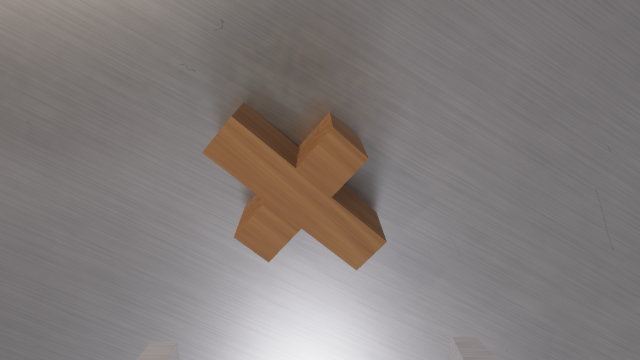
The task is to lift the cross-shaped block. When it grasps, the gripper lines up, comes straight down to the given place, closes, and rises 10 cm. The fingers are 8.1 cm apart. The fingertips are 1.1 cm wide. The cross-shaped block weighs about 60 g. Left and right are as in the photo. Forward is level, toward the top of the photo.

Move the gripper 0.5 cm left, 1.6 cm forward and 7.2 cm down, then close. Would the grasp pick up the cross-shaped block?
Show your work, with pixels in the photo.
Open fingertips: (211, 203) and (391, 201)
Their height above the table: 3.6 cm
Way in: clear.
Between the pads: nothing. They close 0.3 cm short of it.
Answer: No
